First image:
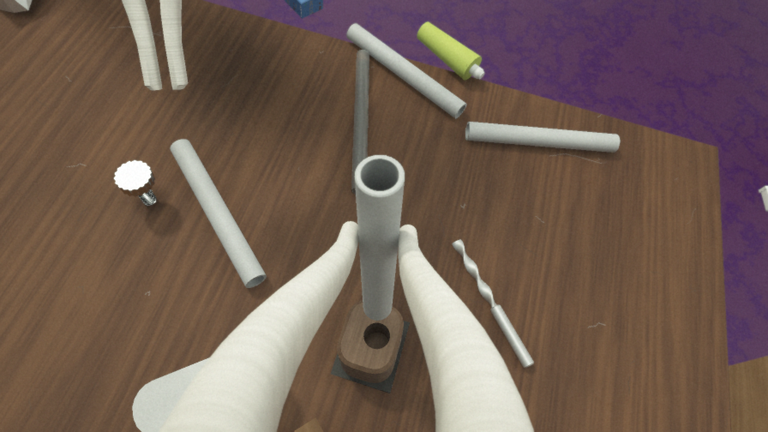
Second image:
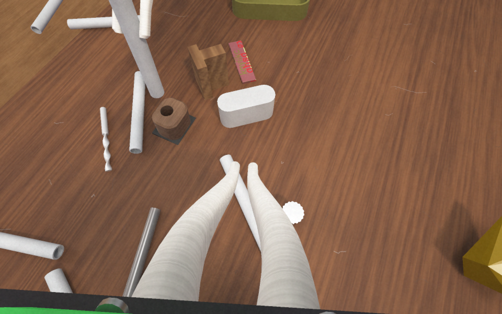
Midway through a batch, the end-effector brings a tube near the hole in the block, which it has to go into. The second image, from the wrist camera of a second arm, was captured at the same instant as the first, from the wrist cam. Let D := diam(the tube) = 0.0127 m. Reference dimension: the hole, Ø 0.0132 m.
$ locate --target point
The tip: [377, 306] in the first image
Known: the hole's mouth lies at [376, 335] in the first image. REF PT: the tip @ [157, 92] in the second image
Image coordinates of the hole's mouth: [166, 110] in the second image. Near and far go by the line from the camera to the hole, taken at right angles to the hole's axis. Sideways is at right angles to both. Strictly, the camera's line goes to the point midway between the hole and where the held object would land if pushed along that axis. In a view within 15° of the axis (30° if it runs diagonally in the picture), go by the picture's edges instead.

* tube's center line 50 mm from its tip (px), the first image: [378, 261]
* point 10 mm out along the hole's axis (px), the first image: [376, 330]
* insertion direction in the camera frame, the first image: [-0.02, 0.48, 0.88]
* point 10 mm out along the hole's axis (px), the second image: [164, 105]
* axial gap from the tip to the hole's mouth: 3.51 cm
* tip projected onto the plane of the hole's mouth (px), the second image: [165, 113]
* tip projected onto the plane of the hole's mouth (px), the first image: [377, 328]

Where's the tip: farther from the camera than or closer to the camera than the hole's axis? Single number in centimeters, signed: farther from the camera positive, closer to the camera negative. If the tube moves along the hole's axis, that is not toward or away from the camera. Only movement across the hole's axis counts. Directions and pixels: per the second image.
-0.31

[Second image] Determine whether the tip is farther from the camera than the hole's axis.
no

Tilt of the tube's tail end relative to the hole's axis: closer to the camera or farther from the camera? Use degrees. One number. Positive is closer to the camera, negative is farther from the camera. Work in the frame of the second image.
0.0
